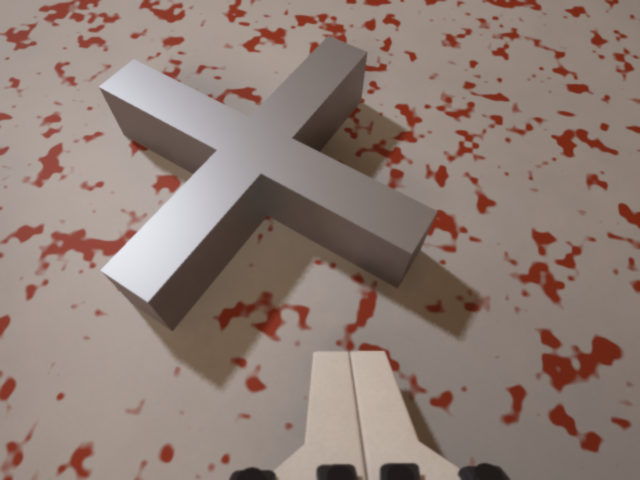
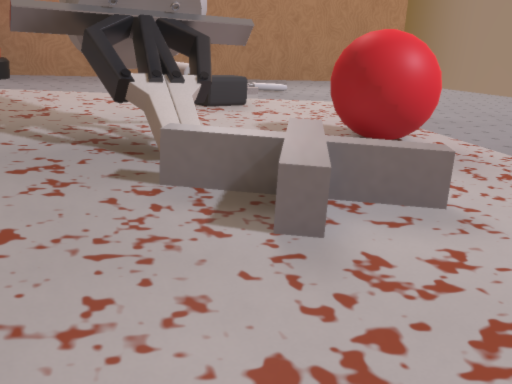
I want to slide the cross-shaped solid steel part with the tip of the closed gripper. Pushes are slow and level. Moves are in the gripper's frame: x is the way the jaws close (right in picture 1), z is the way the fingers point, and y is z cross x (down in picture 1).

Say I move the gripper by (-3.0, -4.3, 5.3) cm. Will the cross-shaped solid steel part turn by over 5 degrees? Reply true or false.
false

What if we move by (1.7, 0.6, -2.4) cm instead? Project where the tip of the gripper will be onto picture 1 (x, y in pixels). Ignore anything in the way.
(436, 464)

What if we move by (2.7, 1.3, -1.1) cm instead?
(460, 441)
